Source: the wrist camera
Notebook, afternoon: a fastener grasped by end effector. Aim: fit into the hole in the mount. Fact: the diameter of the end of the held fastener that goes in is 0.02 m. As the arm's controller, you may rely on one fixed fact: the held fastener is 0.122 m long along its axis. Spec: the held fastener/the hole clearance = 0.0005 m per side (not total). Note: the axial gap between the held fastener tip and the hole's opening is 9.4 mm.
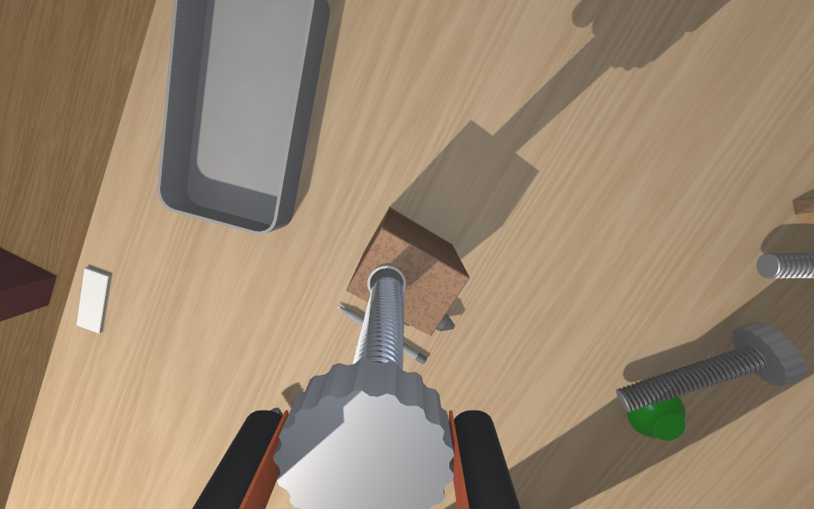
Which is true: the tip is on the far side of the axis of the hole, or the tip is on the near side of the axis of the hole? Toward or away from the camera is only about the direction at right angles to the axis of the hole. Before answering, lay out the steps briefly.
Tip at (388, 292), hole at (386, 284)
Gap along the axis ≈ 9.4 mm
Pushed straight in, it lands at (388, 286)
Its miss has a component of 2.0 px to the far side
Scale that way ≈ 1.52 px/mm
Offset = 2.0 / 1.52 = 1.3 mm
Answer: far side
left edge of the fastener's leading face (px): (373, 290)
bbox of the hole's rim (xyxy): [370, 268, 403, 299]
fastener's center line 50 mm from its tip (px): (382, 333)
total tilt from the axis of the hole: 1°
